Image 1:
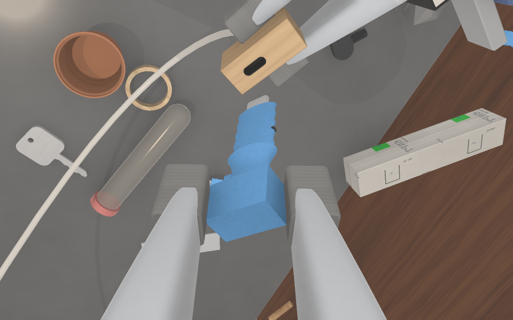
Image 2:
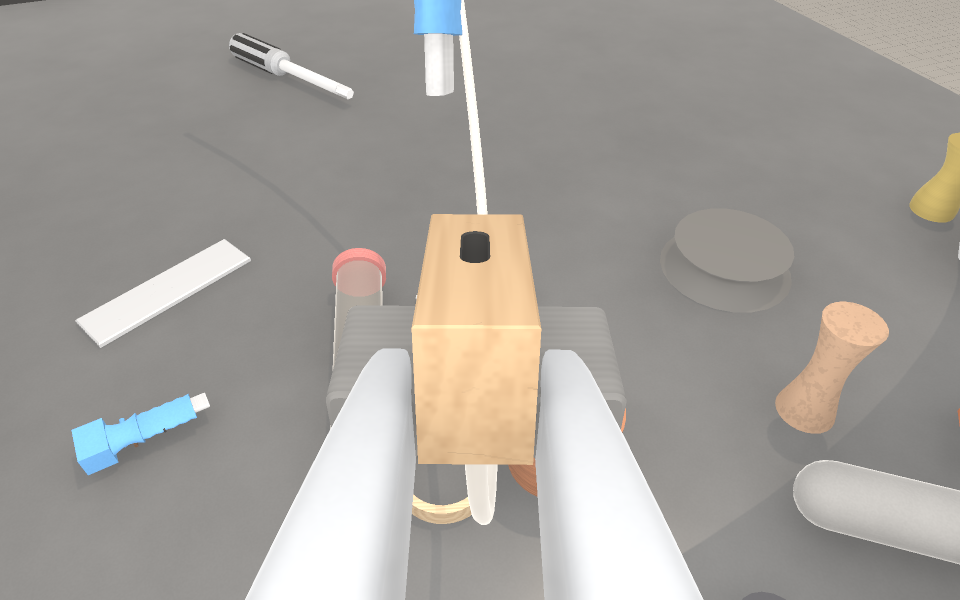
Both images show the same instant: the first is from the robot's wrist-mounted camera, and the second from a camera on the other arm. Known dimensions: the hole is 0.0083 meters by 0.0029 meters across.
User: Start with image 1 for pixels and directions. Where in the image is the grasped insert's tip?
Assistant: [258, 100]
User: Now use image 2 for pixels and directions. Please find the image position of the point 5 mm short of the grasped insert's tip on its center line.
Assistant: [439, 41]
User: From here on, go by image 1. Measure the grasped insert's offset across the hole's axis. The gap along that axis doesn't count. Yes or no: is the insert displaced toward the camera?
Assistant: No
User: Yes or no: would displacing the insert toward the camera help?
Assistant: Yes
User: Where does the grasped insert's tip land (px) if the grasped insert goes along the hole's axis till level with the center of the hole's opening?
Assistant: [256, 77]
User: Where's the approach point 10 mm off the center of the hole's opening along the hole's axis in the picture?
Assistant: [255, 79]
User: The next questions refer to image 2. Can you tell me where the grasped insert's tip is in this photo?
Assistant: [440, 93]
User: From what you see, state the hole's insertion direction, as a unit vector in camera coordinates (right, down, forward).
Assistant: [0.00, 0.88, 0.48]
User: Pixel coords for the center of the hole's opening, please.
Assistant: [475, 246]
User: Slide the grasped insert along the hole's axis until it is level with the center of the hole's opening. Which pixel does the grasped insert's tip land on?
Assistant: [443, 238]
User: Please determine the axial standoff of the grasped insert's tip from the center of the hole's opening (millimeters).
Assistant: 16
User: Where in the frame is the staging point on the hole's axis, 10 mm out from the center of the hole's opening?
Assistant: [475, 158]
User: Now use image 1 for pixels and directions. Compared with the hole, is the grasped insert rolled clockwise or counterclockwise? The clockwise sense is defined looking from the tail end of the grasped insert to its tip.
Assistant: clockwise
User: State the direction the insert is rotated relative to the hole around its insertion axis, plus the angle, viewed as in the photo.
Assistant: clockwise, 8°
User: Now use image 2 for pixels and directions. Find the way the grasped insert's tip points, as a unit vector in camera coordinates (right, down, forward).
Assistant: [0.01, 0.94, 0.35]
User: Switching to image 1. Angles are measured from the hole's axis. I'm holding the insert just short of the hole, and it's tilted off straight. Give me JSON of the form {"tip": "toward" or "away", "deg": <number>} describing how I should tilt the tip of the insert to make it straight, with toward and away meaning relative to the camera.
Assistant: {"tip": "away", "deg": 5}
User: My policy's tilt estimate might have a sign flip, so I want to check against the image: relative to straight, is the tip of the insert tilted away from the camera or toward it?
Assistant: The tip is tilted toward the camera.
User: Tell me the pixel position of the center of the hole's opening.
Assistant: [254, 66]
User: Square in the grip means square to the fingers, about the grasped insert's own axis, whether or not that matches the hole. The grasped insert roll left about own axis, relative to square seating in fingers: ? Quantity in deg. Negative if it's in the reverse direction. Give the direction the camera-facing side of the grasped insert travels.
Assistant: 32
